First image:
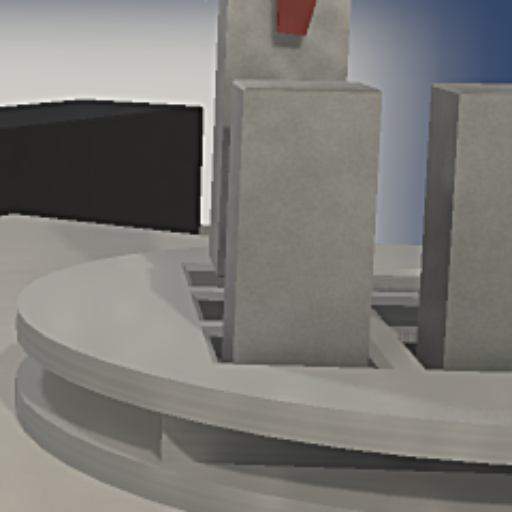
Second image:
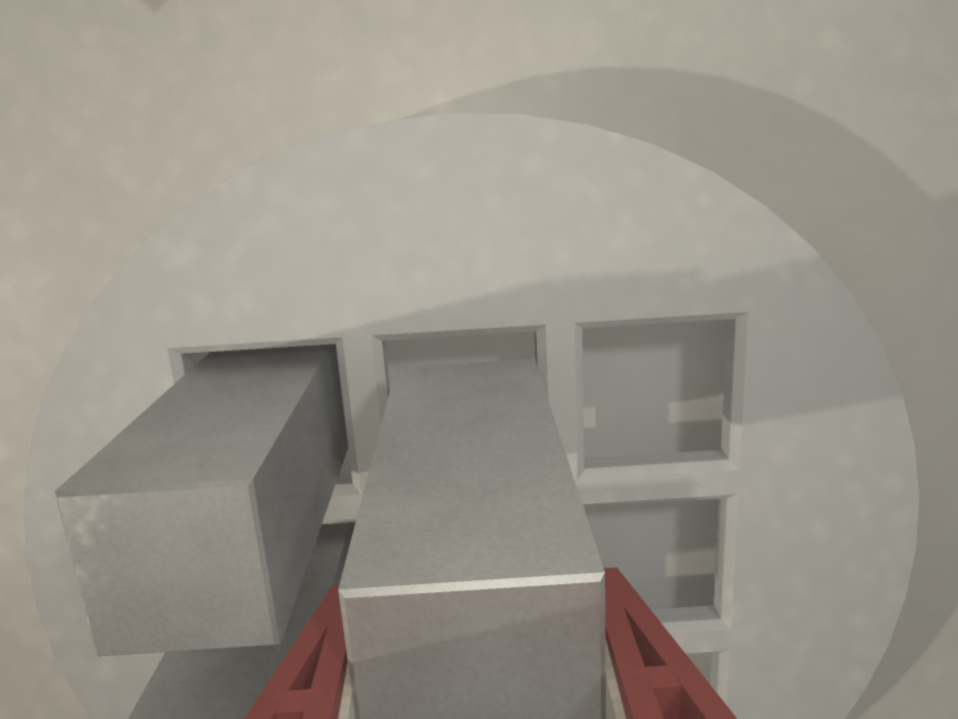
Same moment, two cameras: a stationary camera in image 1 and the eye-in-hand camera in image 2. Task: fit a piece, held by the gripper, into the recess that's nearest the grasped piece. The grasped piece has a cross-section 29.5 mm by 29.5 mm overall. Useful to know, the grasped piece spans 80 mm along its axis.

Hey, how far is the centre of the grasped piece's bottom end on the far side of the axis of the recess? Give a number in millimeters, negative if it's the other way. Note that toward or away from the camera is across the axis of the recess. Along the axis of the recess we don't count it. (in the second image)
-0.5
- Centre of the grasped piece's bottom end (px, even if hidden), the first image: (270, 268)
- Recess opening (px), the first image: (271, 307)
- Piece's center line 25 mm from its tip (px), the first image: (274, 172)
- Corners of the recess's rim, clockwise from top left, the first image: (197, 292), (330, 296), (351, 323), (206, 319)
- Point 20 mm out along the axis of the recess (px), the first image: (274, 230)
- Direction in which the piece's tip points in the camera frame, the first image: [-0.01, 0.99, 0.15]
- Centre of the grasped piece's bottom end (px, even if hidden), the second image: (469, 425)
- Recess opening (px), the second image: (464, 411)
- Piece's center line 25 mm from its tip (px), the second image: (471, 477)
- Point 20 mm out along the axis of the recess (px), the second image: (464, 446)
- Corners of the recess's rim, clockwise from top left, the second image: (381, 343), (537, 333), (542, 475), (395, 484)
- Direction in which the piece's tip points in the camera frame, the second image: [-0.03, -0.30, 0.95]
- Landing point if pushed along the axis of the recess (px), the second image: (468, 409)
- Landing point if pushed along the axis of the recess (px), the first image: (268, 306)

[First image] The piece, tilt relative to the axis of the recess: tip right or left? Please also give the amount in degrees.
0°
